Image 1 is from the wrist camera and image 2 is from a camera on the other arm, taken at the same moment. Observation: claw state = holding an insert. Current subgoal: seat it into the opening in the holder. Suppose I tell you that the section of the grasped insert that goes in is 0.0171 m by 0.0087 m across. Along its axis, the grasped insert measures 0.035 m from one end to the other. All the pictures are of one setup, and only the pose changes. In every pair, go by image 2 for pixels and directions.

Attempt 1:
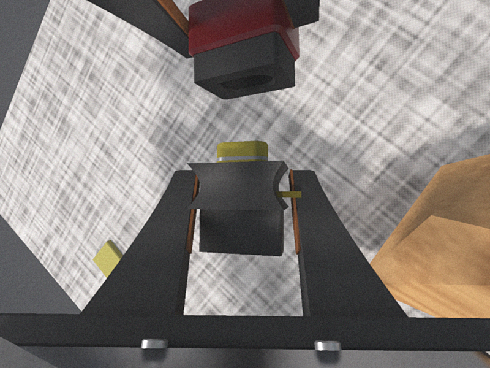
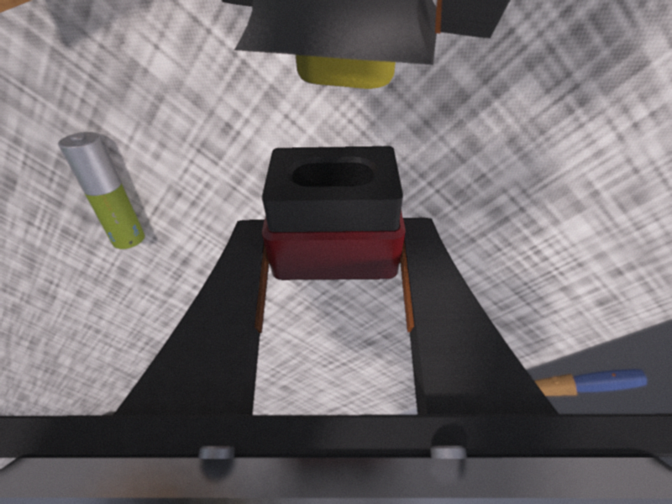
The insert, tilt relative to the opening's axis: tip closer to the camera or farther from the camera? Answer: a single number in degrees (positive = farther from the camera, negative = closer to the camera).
2

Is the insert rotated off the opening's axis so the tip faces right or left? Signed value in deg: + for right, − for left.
0

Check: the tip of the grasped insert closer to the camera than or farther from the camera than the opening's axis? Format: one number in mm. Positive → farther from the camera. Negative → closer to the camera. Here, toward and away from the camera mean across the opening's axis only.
2.0

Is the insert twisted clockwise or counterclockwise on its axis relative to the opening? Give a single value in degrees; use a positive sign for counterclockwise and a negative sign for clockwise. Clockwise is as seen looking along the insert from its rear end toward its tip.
-13

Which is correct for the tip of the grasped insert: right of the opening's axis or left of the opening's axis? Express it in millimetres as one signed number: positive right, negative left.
2.7

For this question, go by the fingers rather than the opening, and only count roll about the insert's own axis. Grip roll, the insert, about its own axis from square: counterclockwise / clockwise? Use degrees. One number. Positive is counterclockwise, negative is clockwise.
12
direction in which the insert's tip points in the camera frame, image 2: [0.02, 0.65, 0.76]
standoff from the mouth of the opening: 18.5 mm

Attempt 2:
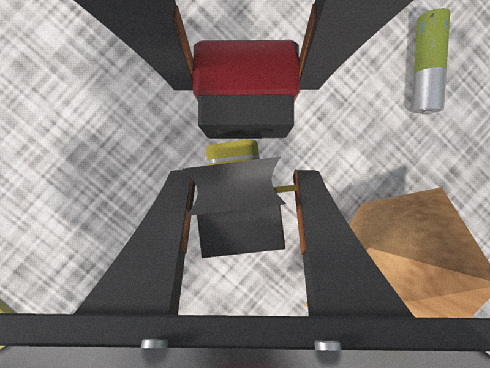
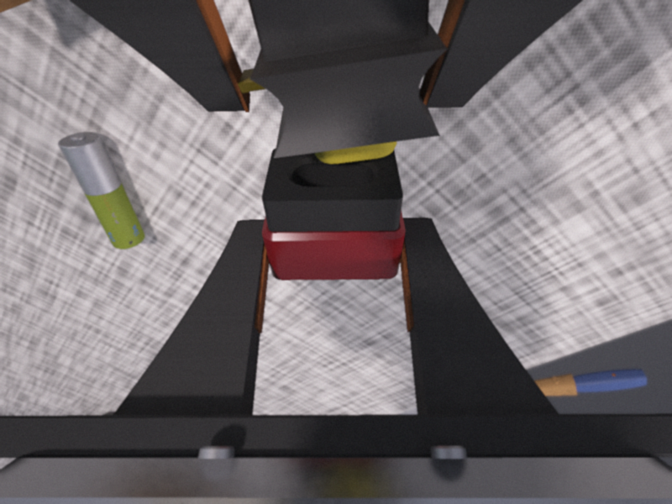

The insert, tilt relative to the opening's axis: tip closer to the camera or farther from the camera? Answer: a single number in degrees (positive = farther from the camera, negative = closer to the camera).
0

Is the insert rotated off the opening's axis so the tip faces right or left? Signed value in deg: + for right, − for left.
7

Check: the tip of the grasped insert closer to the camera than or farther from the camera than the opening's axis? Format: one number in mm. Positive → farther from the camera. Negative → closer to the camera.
2.8

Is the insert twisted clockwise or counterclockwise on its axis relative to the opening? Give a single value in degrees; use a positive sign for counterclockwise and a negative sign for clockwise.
1

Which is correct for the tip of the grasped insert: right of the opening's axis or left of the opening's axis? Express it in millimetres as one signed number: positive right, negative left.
4.8

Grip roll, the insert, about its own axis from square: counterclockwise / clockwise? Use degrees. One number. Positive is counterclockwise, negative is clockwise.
1
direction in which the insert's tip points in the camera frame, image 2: [0.14, 0.68, 0.72]
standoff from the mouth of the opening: 3.3 mm

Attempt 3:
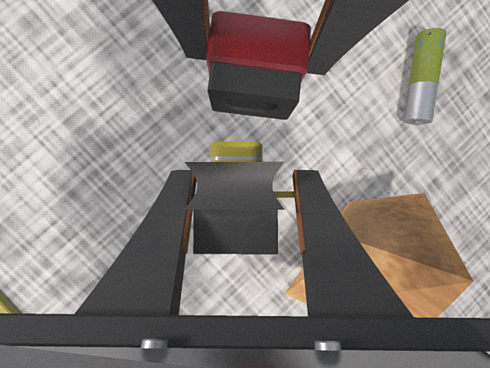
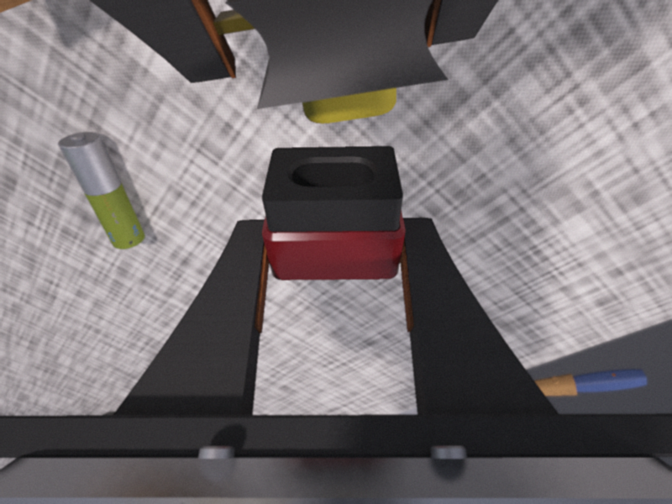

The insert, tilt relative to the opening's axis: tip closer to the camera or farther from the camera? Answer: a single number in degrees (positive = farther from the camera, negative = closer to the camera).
-1

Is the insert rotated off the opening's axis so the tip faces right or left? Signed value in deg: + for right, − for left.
6

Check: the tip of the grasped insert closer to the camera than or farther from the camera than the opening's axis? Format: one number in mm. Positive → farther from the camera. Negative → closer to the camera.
0.9

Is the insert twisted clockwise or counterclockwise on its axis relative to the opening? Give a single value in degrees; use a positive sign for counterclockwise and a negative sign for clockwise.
3

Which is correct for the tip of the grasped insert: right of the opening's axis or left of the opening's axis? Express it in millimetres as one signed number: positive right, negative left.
3.6

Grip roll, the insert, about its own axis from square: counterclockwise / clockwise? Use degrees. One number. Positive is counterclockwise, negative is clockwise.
0
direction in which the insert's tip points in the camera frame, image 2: [0.13, 0.69, 0.71]
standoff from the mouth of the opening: 12.9 mm

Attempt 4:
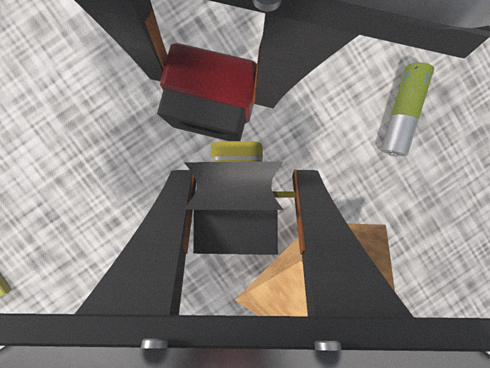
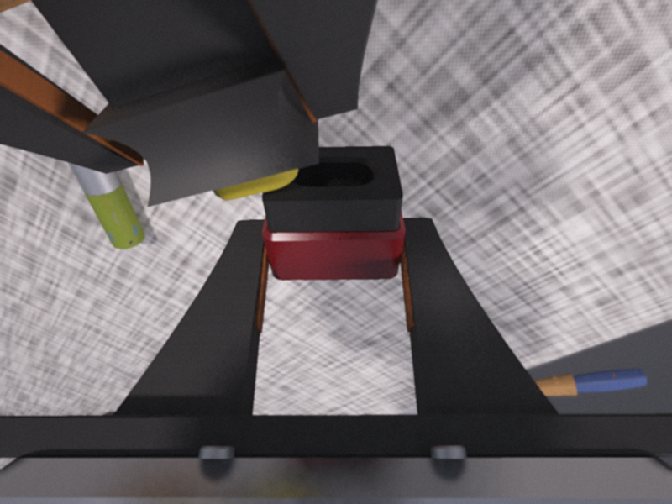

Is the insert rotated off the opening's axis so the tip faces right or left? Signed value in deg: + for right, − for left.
14

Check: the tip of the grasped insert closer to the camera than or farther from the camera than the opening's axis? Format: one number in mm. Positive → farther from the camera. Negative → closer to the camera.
-5.3

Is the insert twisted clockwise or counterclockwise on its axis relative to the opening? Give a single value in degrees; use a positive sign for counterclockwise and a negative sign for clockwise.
2

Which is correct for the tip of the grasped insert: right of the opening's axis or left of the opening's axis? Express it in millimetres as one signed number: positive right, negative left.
-15.0

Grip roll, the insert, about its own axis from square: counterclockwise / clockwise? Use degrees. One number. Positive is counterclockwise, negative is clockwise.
2
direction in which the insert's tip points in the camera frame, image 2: [0.26, 0.66, 0.71]
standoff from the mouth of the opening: 3.3 mm

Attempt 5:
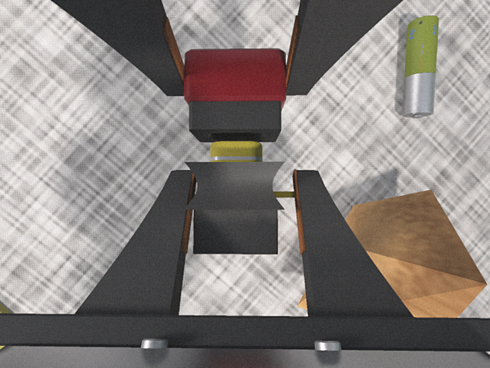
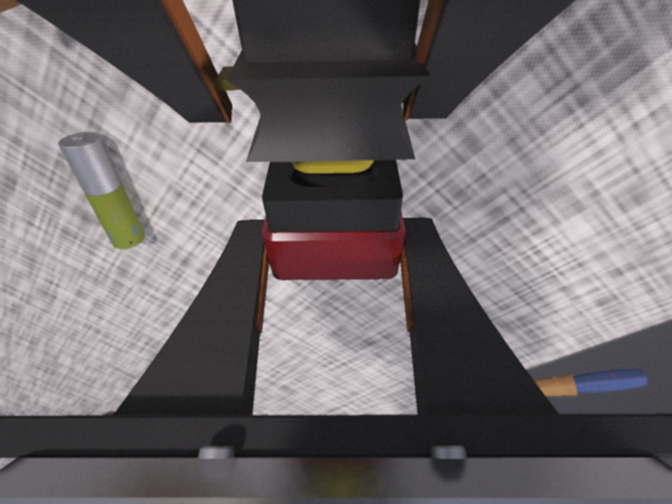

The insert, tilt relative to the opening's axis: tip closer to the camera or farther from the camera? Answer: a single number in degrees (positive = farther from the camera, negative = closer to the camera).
0

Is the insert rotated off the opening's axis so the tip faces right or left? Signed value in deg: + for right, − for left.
0

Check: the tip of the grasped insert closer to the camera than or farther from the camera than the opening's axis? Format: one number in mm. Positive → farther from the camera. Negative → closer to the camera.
0.0

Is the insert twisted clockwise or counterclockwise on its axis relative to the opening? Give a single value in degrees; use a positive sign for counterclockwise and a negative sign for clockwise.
0

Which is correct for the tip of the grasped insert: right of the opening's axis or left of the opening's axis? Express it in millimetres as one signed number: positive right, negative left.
0.0

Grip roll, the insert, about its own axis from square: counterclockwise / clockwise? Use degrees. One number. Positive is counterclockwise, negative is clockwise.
0
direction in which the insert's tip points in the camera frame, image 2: [0.02, 0.68, 0.73]
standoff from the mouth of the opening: 2.5 mm

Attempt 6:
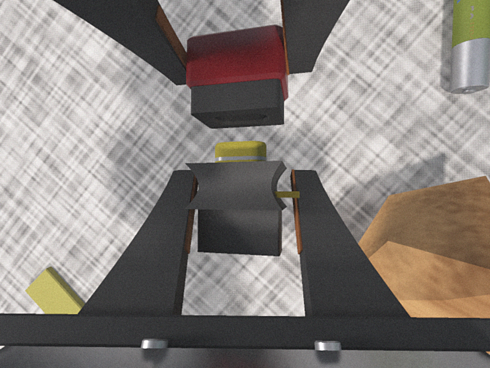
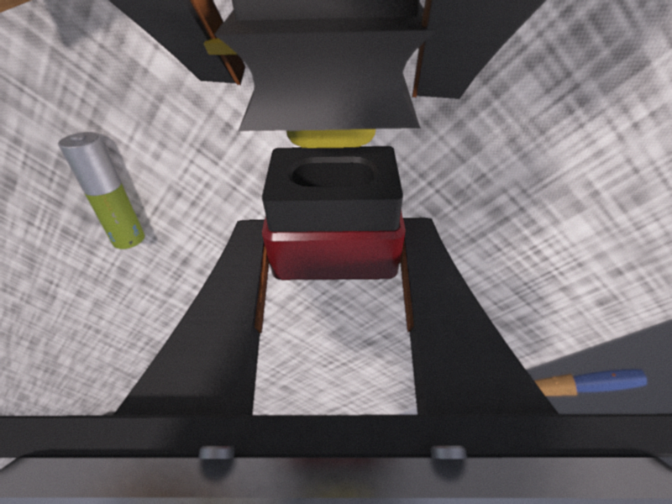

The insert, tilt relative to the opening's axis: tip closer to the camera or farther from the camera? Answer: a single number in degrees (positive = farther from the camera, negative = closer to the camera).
0

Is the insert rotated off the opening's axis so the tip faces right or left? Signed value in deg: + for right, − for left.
0

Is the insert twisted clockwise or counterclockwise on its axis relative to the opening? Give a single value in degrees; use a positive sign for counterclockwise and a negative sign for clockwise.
0

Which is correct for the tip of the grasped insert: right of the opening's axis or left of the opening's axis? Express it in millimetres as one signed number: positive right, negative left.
-0.1

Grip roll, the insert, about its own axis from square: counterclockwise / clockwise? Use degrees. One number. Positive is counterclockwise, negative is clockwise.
12
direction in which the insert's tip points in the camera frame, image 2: [0.02, 0.68, 0.73]
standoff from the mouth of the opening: 8.1 mm
